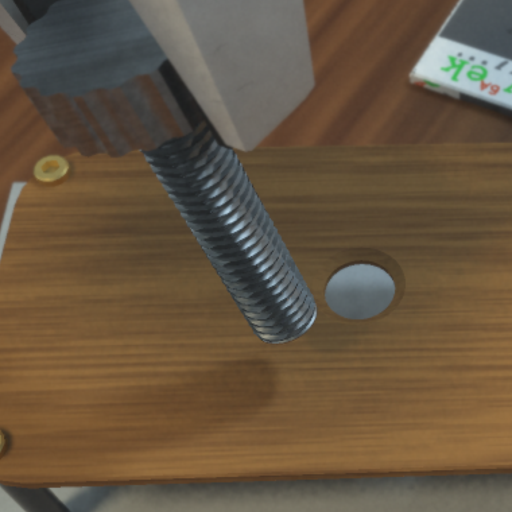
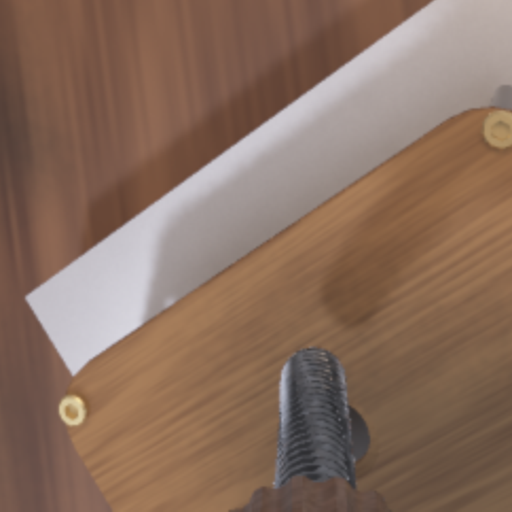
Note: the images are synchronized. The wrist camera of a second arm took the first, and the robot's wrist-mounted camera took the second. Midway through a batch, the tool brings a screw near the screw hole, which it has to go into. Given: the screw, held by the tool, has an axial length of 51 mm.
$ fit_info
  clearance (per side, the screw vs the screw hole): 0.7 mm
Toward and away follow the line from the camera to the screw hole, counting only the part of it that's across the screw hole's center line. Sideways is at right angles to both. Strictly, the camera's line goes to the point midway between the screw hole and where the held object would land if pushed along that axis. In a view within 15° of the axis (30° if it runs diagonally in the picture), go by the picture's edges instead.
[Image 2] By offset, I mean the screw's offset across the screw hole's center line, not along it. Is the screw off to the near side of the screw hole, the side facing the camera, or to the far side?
near
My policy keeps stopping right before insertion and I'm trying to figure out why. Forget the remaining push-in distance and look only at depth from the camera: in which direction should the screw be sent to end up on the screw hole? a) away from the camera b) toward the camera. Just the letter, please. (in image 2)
a
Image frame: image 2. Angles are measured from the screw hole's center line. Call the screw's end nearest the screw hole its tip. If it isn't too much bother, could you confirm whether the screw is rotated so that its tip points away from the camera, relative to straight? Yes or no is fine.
Yes
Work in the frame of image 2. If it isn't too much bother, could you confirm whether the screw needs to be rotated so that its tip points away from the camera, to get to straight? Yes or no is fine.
No
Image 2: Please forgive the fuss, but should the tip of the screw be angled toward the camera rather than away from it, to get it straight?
Yes
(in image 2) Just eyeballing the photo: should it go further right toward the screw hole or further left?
It should go further right.
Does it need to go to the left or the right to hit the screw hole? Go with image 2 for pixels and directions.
right
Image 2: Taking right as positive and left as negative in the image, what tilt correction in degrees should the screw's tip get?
13.8°
